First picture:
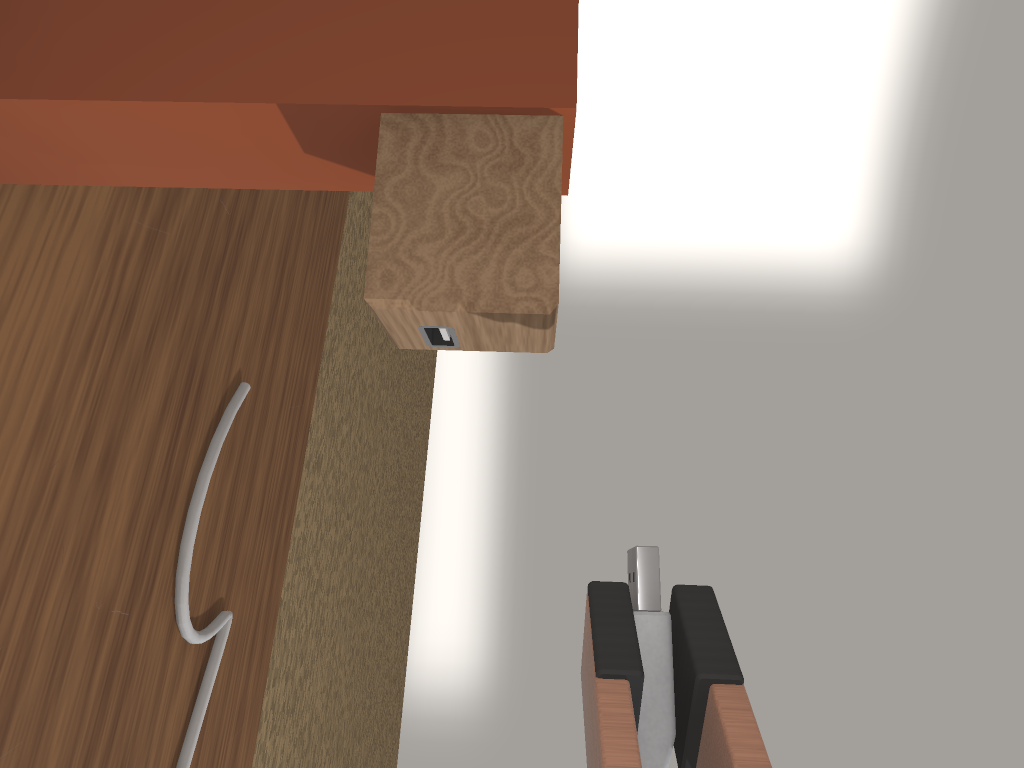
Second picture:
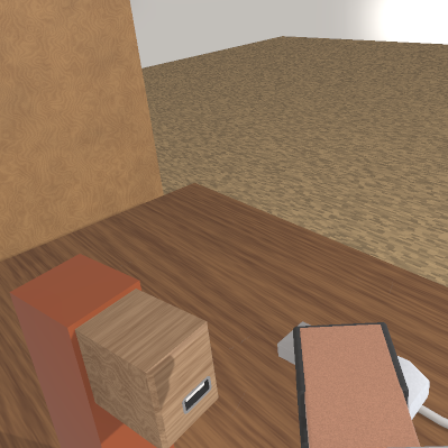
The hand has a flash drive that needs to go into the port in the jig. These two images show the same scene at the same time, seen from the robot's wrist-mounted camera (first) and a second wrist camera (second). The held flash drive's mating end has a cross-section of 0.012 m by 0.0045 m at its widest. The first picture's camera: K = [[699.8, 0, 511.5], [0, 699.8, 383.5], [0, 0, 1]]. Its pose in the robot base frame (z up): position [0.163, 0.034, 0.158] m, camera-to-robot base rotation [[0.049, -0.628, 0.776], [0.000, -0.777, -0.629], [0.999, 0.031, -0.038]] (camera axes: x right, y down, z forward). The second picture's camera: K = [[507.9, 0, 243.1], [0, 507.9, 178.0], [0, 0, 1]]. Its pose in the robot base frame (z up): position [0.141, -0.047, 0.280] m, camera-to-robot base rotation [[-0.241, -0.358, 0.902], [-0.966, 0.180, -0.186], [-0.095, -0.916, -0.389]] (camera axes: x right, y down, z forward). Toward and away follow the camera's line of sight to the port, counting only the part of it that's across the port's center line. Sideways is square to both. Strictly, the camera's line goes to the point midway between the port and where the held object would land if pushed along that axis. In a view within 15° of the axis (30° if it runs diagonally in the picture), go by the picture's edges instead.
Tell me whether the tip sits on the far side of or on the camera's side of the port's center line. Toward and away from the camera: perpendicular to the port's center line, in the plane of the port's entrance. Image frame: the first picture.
far side
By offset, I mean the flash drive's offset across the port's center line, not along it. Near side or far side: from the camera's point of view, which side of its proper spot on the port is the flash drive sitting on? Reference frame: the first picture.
Far side
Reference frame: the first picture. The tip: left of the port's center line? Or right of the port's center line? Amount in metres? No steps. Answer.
0.0429 m right
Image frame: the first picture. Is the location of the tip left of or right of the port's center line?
right
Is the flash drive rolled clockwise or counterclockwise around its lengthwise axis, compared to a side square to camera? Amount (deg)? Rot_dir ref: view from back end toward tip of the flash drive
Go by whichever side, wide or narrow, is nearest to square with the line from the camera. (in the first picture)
9° clockwise
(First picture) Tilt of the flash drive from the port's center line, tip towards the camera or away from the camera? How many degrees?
4° away
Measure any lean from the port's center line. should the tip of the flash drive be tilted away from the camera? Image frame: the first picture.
no
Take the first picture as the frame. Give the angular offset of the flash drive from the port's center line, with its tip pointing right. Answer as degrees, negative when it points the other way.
-1
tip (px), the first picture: (642, 548)
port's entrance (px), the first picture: (439, 337)
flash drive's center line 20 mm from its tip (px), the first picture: (645, 655)
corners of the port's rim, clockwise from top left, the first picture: (423, 327), (448, 328), (454, 345), (432, 345)
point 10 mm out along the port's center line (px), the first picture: (436, 383)
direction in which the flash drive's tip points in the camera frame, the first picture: [0.02, -0.95, 0.30]
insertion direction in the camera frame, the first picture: [0.04, -0.97, 0.23]
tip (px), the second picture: (290, 338)
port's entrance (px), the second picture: (197, 394)
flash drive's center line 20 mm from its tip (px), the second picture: (351, 367)
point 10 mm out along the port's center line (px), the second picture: (217, 406)
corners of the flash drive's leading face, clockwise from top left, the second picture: (276, 343), (302, 320), (303, 333), (277, 356)
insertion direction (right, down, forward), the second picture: [-0.78, -0.17, 0.60]
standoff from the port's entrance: 0.0419 m
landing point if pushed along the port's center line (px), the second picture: (186, 293)
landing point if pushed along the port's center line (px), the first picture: (641, 346)
